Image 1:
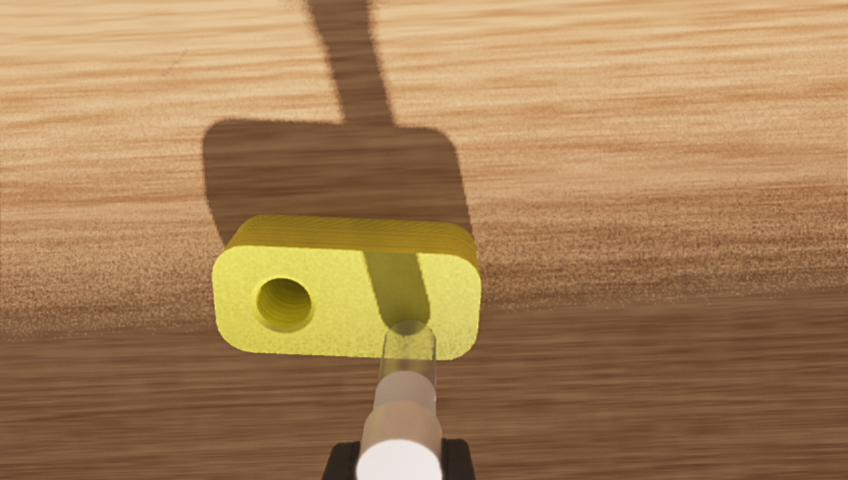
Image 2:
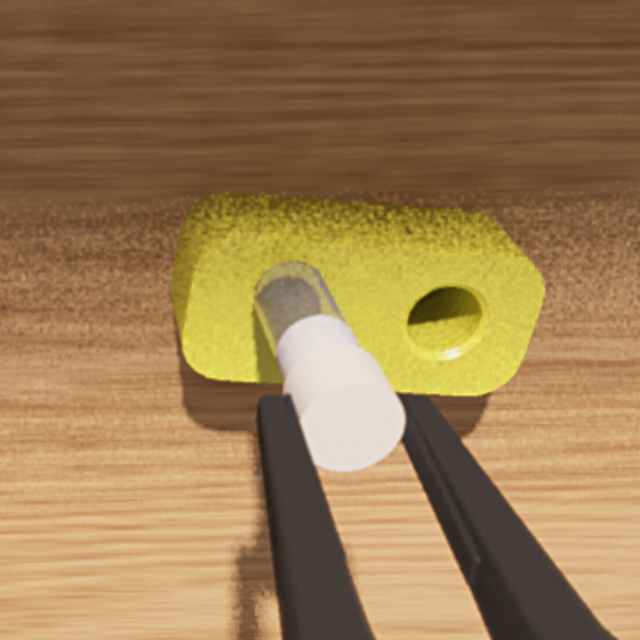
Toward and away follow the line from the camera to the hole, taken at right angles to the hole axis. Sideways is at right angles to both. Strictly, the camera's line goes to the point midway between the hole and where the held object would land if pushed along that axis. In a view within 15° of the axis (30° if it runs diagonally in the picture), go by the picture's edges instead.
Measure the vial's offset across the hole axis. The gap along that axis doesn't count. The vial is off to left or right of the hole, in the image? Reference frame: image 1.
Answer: Right
